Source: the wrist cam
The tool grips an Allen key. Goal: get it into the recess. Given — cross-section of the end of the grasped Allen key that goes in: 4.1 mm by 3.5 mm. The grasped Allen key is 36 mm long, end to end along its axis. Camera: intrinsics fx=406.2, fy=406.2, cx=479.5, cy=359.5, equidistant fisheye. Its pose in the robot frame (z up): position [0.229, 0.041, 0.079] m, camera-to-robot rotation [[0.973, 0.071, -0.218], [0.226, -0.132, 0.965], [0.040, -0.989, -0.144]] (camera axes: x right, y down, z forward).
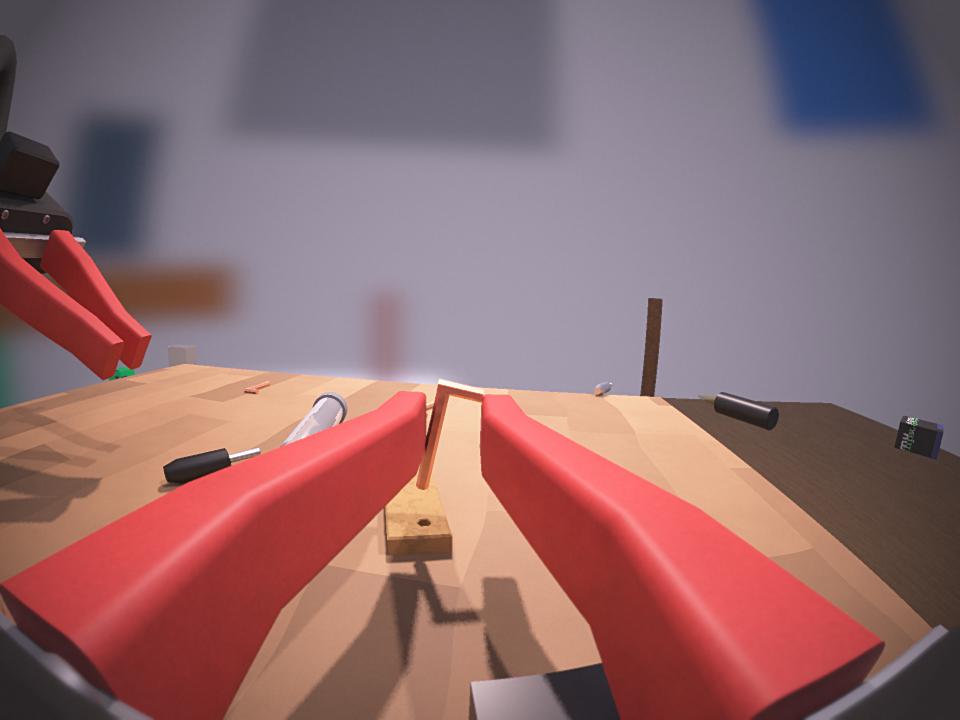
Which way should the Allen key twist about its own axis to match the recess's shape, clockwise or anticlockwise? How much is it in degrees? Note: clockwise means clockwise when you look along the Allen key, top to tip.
Hard to tell from this view: probably between 4° anticlockwise and 41° anticlockwise. A closer look or another angle would help.
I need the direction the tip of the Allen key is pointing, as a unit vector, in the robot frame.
[-0.18, -0.09, -0.98]
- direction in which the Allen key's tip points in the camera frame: [-0.24, 0.97, 0.09]
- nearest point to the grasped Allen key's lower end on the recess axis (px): [423, 487]
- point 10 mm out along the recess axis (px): [423, 496]
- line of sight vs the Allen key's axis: 65°
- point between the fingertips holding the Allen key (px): [453, 422]
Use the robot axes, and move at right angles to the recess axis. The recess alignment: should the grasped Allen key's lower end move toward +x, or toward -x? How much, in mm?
0.6 mm +x
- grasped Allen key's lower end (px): [421, 487]
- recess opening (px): [424, 522]
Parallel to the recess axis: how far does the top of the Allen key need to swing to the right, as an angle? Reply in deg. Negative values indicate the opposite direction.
-12
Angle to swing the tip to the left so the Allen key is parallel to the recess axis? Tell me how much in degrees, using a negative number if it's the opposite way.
-12
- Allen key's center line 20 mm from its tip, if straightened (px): [421, 428]
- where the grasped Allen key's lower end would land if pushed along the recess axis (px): [422, 522]
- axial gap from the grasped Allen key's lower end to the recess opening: 13.1 mm
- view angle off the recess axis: 59°
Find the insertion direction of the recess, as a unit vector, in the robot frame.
[0.00, 0.00, -1.00]
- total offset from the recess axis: 0.7 mm
